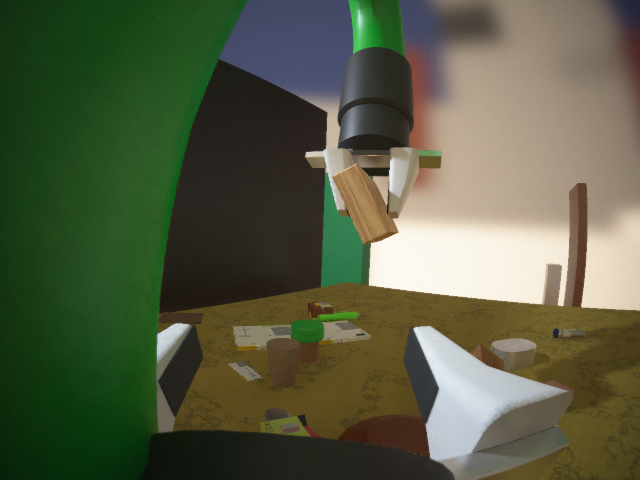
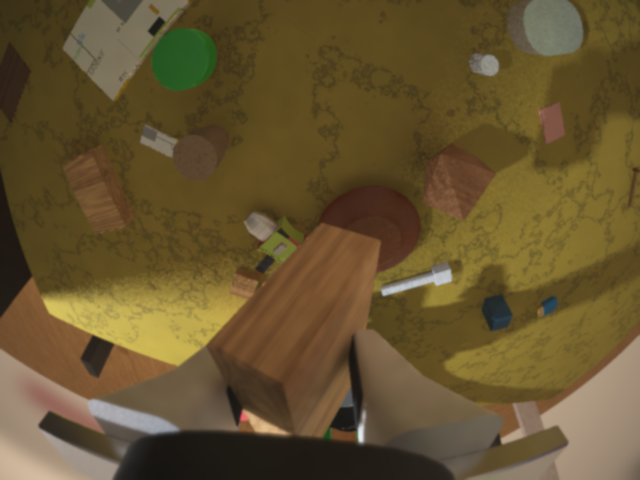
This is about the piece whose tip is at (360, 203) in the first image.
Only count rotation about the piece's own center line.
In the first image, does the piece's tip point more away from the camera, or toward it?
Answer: toward
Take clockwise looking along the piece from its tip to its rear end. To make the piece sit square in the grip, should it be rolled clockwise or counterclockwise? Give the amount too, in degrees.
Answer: 27.9 degrees clockwise
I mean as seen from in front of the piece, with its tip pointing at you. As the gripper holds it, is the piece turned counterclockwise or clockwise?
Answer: counterclockwise
